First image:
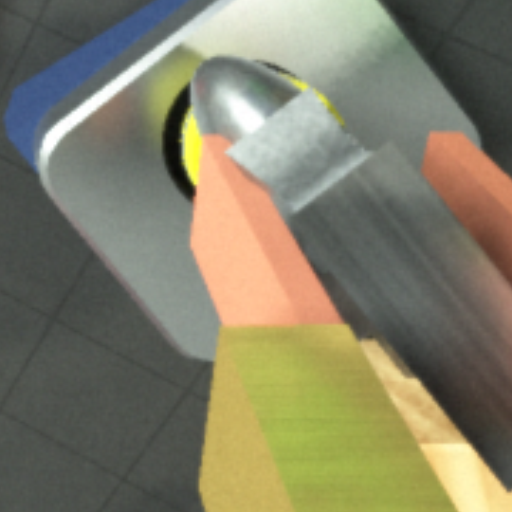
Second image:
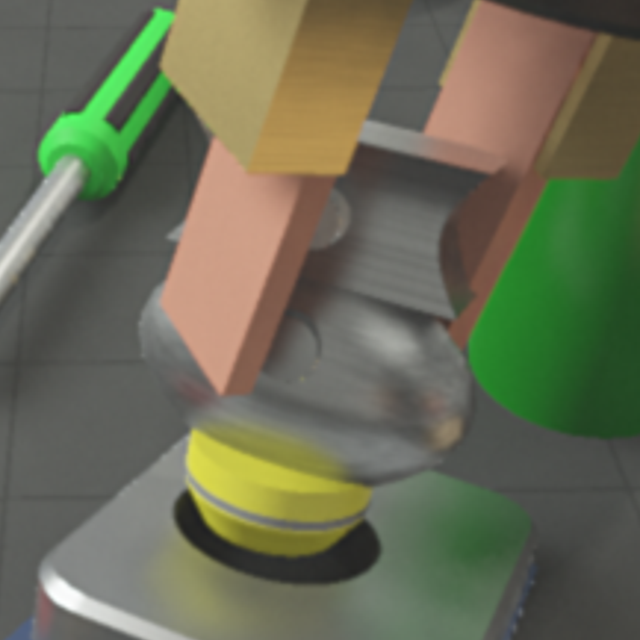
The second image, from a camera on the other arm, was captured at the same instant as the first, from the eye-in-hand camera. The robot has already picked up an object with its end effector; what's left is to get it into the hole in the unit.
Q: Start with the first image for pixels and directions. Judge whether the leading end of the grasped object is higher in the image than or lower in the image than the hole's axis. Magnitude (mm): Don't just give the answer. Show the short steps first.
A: Tip at (244, 131), hole at (244, 140)
Gap along the axis ≈ 0.2 mm
Pushed straight in, it lands at (243, 131)
Its miss has a component of 9.6 px toward the top of the picture
Scale that way ≈ 4.49 px/mm
Offset = 9.6 / 4.49 = 2.1 mm
=> higher, 2.1 mm
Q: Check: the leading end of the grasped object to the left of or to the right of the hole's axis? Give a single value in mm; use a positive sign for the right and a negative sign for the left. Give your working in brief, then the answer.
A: Tip at (244, 131), hole at (244, 140)
Gap along the axis ≈ 0.2 mm
Pushed straight in, it lands at (243, 131)
Its miss has a component of 0.8 px to the left
Scale that way ≈ 4.6 px/mm
Offset = 0.8 / 4.6 = 0.2 mm
=> -0.2
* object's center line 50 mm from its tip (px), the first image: (372, 246)
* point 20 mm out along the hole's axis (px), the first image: (284, 178)
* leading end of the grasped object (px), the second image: (269, 519)
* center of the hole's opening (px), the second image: (276, 526)
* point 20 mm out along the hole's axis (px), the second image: (298, 421)
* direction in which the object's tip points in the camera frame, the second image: [-0.15, 0.92, 0.36]
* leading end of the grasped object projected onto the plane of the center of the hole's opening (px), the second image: (269, 520)
